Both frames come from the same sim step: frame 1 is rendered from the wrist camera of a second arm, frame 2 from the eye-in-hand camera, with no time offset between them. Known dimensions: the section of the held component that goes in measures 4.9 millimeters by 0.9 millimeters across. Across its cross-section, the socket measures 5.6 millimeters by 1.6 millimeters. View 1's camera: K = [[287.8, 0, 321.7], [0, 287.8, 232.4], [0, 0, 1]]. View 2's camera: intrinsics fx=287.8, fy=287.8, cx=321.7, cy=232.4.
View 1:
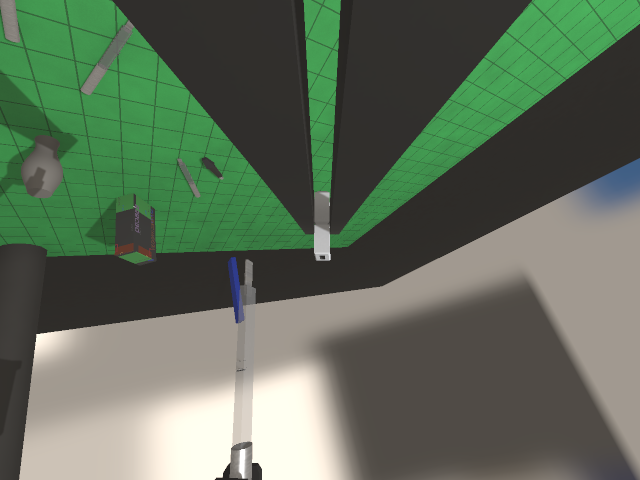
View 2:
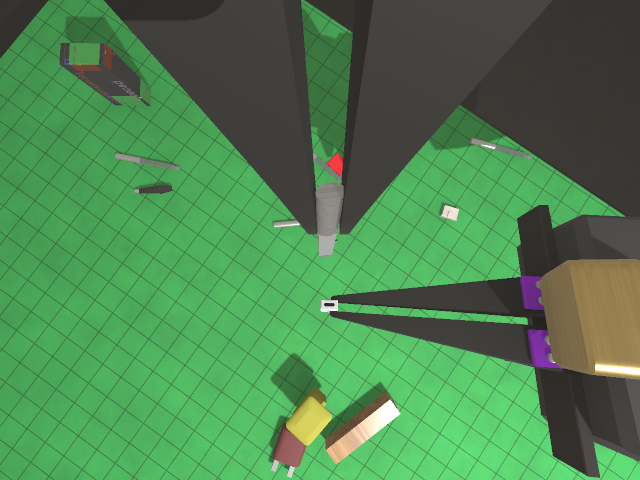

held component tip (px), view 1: [249, 261]
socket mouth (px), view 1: [322, 257]
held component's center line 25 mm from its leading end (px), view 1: [246, 334]
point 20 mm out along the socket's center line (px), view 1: [322, 317]
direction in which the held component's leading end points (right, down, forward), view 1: [-0.06, -0.93, 0.37]
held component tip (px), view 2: [325, 256]
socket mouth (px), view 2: [329, 304]
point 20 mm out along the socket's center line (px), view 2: [329, 301]
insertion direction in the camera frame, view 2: [0.02, 0.32, 0.95]
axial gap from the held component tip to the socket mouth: 0.2 mm
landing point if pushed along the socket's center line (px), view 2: [325, 256]
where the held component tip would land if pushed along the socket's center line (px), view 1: [249, 260]
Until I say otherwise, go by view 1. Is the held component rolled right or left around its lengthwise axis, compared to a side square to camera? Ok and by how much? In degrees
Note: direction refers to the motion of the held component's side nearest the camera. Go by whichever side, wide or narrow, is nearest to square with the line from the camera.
Hard to tell from this view: probably between 35.0° left and 1.0° left. A closer look or another angle would help.
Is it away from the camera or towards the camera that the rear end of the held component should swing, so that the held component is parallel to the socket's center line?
away
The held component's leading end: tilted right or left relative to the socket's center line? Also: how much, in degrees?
3.1° left
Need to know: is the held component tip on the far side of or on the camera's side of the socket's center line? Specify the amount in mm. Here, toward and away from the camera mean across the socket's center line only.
7.5 mm to the far side
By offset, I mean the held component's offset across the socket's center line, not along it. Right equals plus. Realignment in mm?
25.6 mm
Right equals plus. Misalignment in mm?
-25.6 mm
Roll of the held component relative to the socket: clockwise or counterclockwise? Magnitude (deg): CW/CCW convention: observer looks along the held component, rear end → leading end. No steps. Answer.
9.6° counterclockwise
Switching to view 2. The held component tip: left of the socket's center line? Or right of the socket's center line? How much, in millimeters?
2.1 mm left
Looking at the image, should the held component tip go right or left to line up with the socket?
right
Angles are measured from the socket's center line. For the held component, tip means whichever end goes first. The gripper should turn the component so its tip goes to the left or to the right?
So the tip goes to the right.
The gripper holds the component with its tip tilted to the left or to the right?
The tip is tilted to the left.
